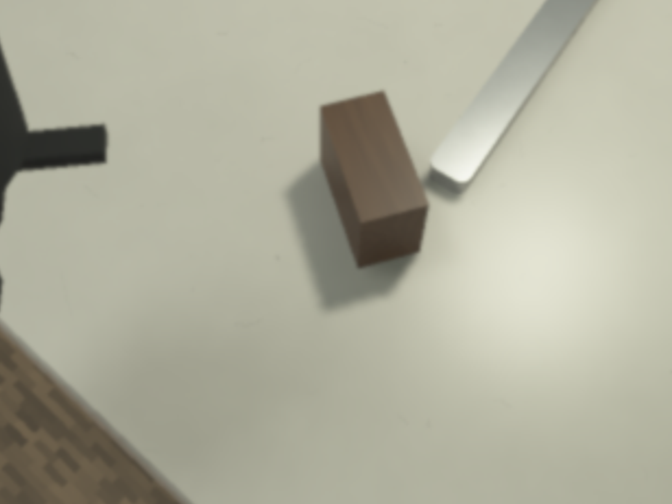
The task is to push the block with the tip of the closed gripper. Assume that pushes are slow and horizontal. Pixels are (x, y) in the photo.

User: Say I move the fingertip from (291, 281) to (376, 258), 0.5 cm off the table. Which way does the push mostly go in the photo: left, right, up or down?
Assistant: right

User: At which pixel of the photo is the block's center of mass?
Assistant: (370, 180)

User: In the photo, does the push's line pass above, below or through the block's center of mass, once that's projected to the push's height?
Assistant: Below it

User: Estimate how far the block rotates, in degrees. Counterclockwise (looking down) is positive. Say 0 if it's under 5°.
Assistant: 41
